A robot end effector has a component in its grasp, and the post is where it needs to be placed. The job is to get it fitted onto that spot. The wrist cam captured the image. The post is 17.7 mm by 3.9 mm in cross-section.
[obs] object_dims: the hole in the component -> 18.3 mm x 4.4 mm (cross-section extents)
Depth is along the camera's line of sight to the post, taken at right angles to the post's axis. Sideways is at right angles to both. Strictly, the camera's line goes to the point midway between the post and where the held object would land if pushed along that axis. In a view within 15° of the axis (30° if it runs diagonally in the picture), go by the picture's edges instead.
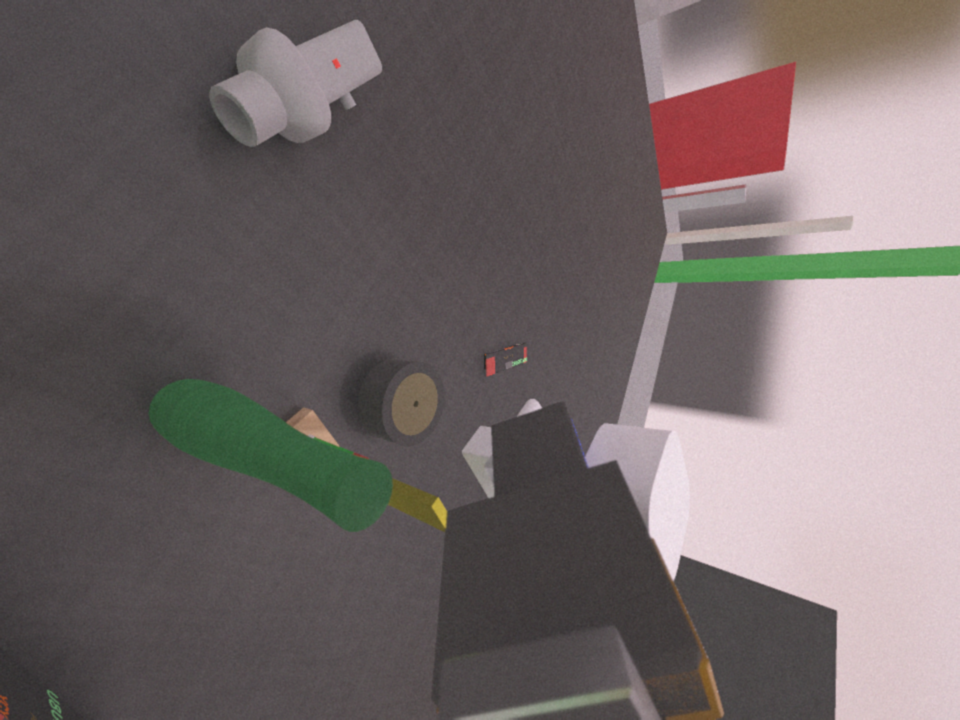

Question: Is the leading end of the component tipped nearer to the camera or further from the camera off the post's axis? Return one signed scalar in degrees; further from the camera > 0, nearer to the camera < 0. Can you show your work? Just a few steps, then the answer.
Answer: If it were straight, the component would be seen about 58° from end-on
It's seen about 52° from end-on
Its tail end leans 58 - 52 = 6° nearer to the camera, so its leading end points further from the camera
Final answer: +6
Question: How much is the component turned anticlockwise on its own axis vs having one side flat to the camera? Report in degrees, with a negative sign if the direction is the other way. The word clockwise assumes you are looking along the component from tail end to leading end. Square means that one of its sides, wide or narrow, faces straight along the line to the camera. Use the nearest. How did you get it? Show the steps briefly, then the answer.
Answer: Across its leading end, its midline runs from [476, 477] to [494, 450]
Square to the camera, that would run from [481, 481] to [489, 445]
So it's rolled about 34° clockwise
Final answer: -34
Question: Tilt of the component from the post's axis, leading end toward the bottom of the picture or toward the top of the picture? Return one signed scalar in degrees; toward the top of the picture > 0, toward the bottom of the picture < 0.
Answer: -3
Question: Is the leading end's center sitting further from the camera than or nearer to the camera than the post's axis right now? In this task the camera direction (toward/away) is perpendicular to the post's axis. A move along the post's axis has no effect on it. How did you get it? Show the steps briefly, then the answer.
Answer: Leading end at [485, 463], post at [443, 516]
Gap along the axis ≈ 6.5 mm
Pushed straight on, it lands at [471, 459]
Its miss has a component of 7.2 px further from the camera
Scale that way ≈ 1.54 px/mm
Offset = 7.2 / 1.54 = 4.7 mm
Final answer: Further
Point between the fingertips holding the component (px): [556, 475]
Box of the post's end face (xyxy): [431, 497, 455, 534]
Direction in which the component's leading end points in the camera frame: [-0.76, 0.00, 0.65]
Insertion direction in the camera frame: [-0.80, -0.09, 0.59]
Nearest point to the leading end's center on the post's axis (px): [457, 522]
